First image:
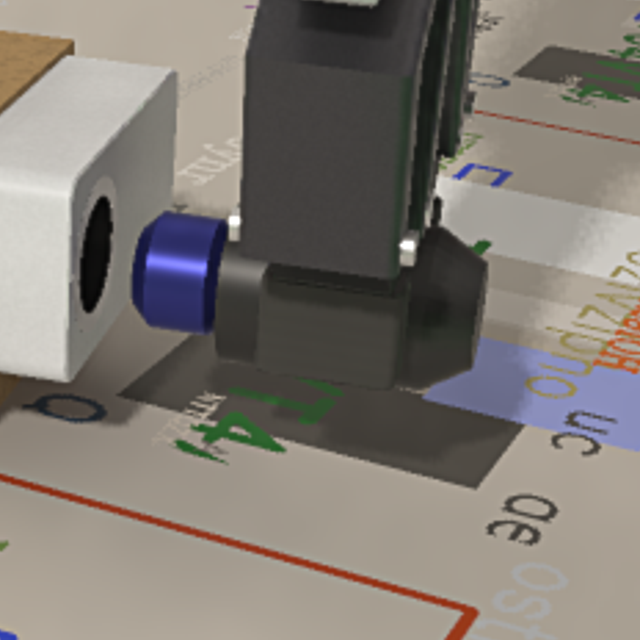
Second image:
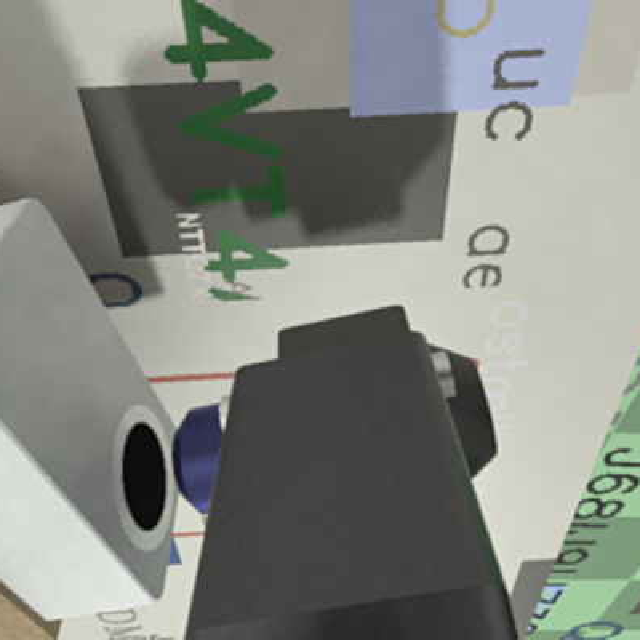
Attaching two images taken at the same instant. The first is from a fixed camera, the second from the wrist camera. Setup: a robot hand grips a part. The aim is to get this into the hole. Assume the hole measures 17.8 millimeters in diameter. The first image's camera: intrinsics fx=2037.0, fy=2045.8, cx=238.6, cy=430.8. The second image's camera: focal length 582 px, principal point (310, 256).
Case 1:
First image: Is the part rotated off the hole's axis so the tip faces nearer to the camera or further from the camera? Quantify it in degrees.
0°
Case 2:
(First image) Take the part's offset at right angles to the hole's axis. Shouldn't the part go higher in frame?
Yes
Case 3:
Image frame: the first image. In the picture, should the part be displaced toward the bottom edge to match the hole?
No
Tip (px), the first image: (141, 266)
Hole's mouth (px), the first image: (96, 254)
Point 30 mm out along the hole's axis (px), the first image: (293, 283)
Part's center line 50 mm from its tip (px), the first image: (475, 315)
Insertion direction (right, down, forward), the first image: [-0.97, -0.15, 0.17]
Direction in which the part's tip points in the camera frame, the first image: [-0.97, -0.15, 0.17]
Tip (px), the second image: (185, 462)
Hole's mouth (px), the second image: (145, 474)
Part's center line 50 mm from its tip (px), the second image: (479, 406)
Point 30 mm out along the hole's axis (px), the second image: (316, 442)
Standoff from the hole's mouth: 7.1 mm
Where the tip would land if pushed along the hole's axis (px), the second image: (146, 469)
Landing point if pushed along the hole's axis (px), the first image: (96, 260)
